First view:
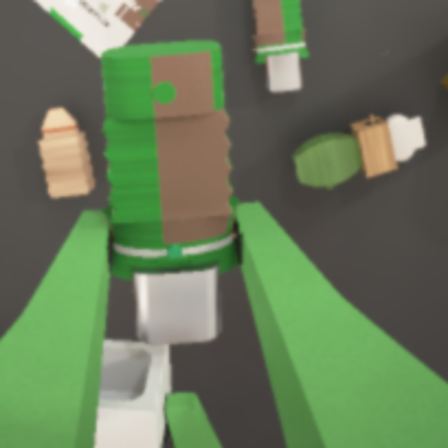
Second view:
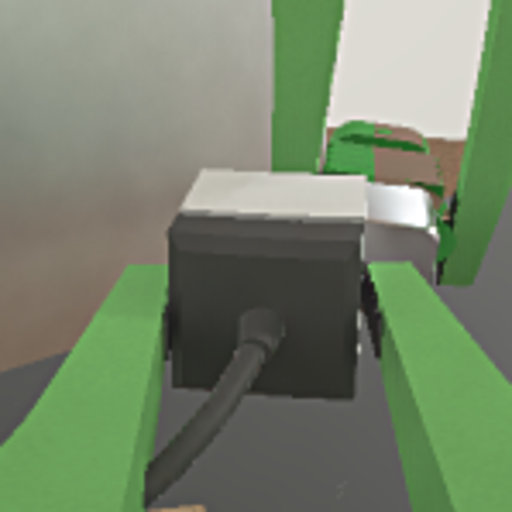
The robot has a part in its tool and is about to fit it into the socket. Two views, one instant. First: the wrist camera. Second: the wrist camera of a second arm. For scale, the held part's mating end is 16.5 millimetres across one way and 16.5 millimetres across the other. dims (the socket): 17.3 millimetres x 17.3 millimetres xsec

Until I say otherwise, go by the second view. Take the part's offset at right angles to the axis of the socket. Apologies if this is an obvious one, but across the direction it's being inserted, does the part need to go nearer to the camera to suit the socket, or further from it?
nearer
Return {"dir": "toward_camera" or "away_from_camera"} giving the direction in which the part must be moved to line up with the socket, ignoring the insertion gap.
{"dir": "toward_camera"}
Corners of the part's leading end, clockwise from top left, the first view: [140, 304], [212, 299], [220, 339], [139, 346]
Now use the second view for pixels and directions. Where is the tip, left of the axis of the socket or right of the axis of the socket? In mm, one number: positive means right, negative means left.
14.8
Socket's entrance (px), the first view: [106, 371]
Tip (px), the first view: [178, 321]
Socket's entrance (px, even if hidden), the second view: [283, 245]
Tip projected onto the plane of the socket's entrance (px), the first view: [179, 352]
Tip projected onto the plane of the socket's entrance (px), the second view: [380, 295]
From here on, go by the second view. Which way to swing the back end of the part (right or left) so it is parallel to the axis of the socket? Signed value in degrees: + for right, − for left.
1
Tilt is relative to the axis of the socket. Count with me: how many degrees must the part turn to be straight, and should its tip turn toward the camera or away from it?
2 degrees, away from the camera.
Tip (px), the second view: [380, 270]
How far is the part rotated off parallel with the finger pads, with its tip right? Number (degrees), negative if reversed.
2
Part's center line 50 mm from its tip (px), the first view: [163, 92]
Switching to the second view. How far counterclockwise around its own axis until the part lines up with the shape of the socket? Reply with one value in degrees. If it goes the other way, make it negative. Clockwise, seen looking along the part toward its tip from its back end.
-8
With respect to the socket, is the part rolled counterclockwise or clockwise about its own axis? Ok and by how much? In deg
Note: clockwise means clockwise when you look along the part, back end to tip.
Counterclockwise, 8°
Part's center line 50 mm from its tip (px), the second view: [377, 168]
